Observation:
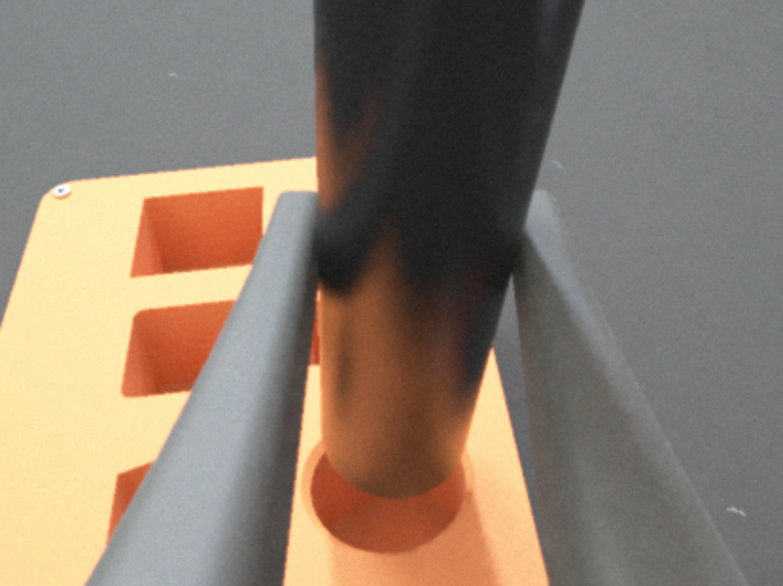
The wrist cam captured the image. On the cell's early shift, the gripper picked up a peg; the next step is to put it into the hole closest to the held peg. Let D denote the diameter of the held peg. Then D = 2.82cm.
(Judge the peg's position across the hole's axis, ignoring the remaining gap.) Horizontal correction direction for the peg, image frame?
left
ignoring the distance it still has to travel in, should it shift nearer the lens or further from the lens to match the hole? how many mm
nearer the lens, 2 mm
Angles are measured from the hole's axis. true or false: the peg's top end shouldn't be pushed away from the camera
false
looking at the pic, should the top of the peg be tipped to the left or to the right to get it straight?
left
